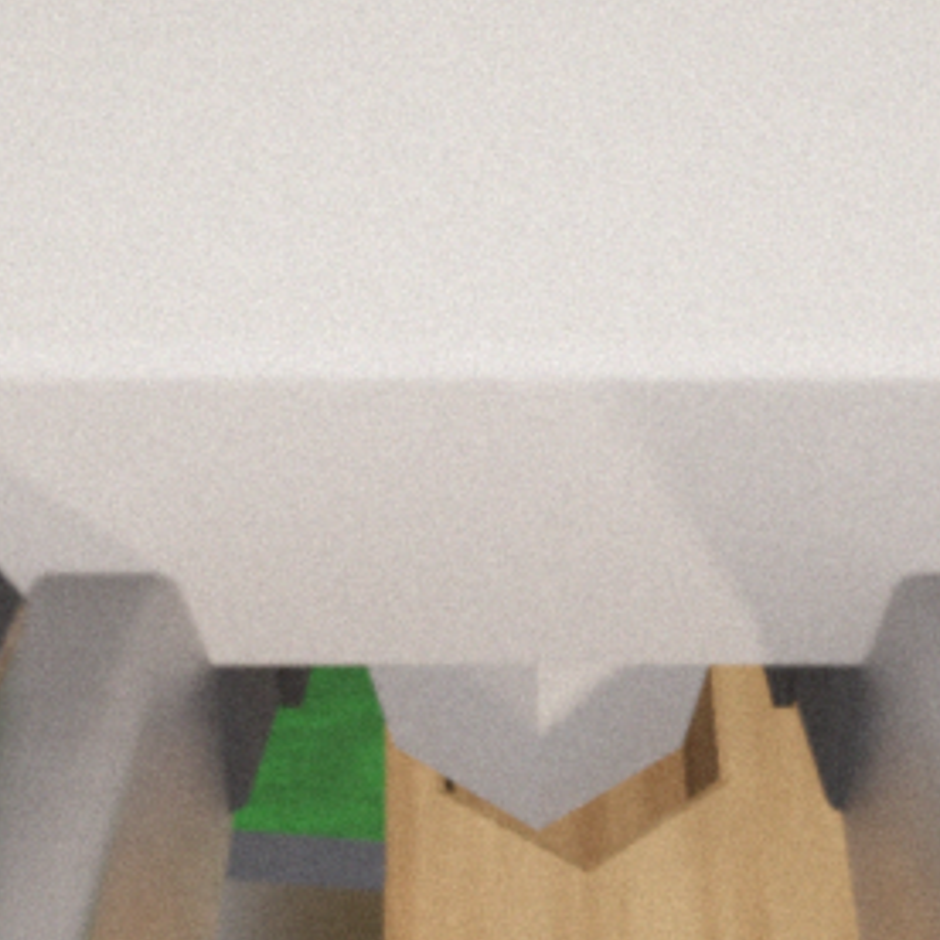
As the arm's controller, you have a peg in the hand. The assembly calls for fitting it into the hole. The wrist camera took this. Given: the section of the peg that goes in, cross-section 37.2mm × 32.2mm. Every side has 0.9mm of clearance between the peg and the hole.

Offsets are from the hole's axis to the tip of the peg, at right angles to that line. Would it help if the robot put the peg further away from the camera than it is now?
Yes

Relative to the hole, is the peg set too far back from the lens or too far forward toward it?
Too far forward toward the lens, 1 mm.

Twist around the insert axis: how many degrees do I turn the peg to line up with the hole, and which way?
2°, counterclockwise

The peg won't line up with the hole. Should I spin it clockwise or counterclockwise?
Spin it 2° counterclockwise.

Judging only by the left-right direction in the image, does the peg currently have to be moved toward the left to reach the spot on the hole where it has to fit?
No

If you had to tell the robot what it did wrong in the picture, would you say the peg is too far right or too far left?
I'd say it's too far left.
